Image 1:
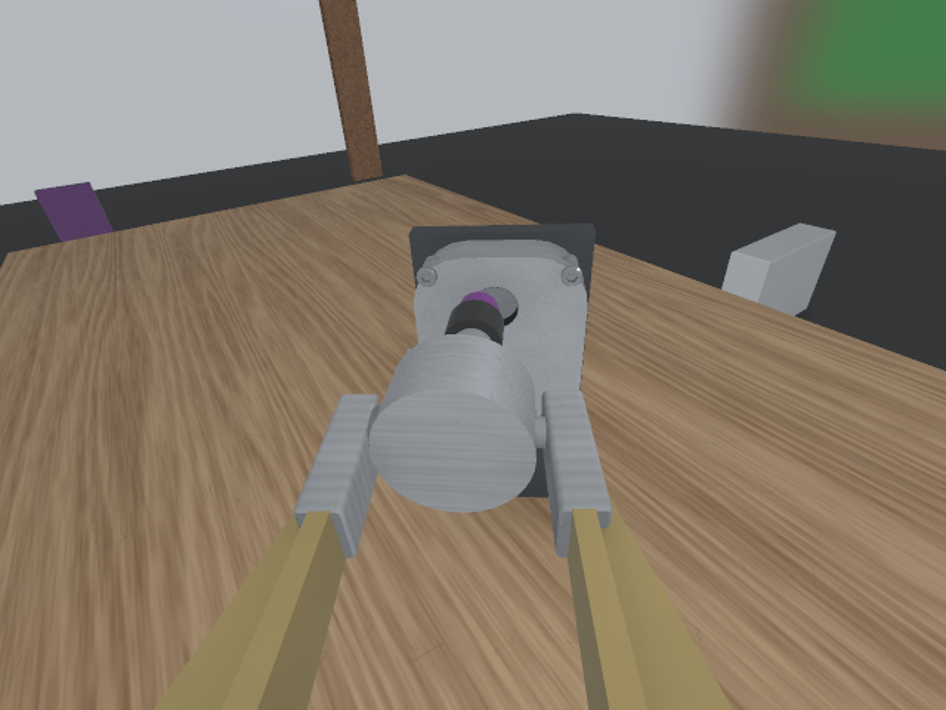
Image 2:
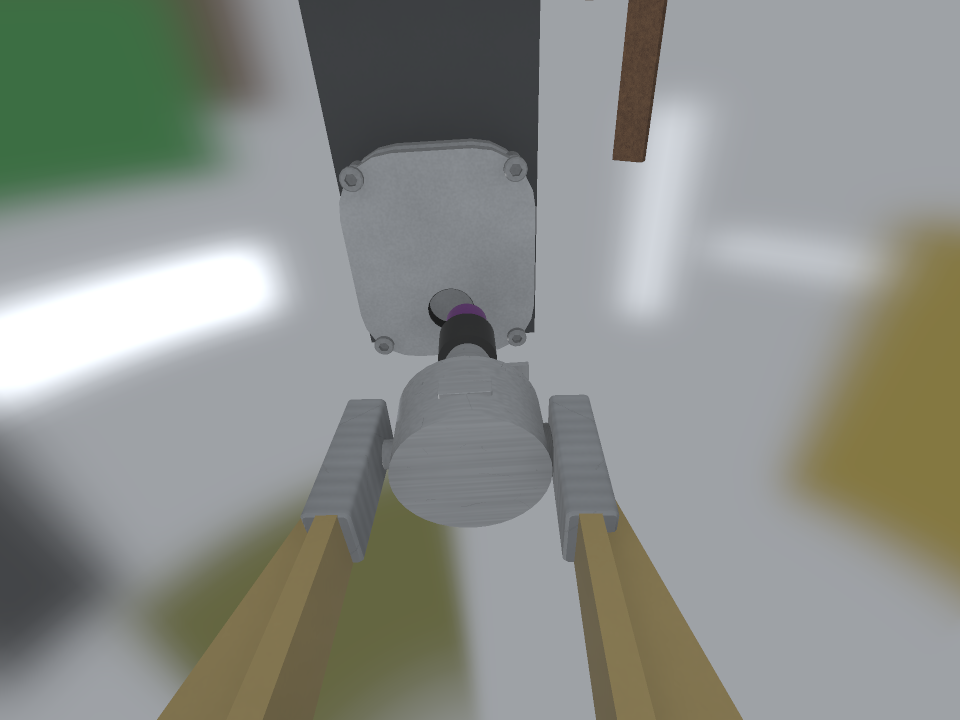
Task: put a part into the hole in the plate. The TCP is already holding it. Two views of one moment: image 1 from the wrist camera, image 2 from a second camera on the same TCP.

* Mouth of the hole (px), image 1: (495, 307)
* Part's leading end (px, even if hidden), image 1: (479, 309)
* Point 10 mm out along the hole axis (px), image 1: (493, 324)
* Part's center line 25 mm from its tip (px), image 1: (470, 354)
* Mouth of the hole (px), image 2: (451, 309)
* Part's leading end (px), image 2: (466, 320)
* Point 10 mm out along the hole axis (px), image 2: (450, 326)
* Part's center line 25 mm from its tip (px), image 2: (467, 369)
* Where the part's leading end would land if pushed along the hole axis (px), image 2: (466, 313)
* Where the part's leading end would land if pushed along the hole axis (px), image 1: (480, 302)

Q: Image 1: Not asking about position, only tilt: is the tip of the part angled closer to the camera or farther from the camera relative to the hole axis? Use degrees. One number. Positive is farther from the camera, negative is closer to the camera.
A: 1

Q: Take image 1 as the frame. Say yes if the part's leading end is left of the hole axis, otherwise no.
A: Yes

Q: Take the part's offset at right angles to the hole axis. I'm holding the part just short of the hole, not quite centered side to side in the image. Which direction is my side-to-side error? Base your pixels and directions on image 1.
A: Leftward.

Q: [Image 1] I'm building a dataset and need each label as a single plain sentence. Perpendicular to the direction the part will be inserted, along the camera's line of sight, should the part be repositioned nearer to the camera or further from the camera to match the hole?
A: It should be repositioned further from the camera.

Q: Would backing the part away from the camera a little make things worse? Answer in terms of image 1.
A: No

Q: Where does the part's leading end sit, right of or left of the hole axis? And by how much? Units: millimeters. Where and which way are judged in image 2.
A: 5 mm right

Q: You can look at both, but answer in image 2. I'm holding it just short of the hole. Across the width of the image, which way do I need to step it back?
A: To the left.

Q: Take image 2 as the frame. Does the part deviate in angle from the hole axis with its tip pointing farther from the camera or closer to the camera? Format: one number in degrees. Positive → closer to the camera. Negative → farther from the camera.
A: 1
